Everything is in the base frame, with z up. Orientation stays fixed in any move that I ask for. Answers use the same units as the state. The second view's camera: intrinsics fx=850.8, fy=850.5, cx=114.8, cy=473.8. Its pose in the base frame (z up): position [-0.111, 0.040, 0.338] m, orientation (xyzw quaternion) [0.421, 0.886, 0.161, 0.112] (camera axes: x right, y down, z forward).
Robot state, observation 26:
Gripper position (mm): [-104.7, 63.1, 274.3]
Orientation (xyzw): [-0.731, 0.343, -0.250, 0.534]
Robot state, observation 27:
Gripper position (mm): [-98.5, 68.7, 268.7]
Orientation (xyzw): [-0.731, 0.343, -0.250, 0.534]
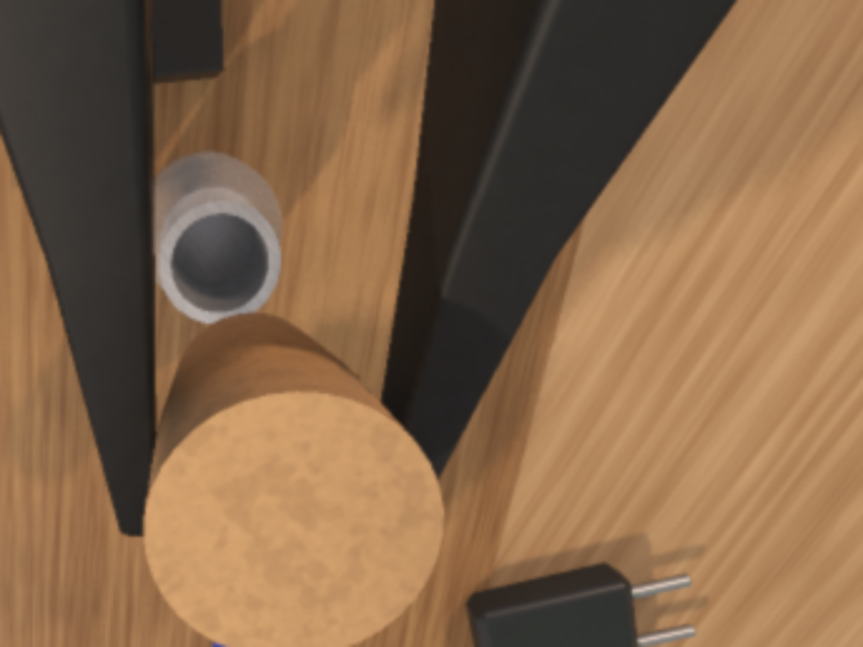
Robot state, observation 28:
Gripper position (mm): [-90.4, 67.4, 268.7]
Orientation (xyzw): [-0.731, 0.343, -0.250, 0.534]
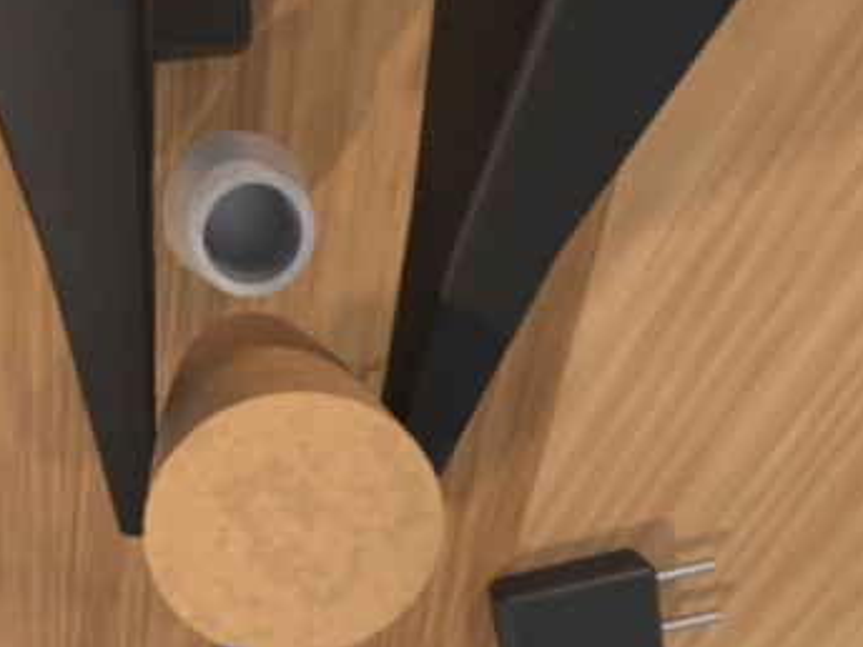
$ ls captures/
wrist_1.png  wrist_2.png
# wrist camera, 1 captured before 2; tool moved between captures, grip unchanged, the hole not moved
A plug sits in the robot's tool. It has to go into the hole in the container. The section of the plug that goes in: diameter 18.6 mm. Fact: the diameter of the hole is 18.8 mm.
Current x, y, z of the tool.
[-90.4, 67.4, 268.7]

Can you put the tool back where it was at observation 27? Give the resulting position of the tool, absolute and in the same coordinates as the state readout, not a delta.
[-98.5, 68.7, 268.7]

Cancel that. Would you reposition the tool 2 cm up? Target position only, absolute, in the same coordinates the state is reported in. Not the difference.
[-90.4, 67.4, 288.7]
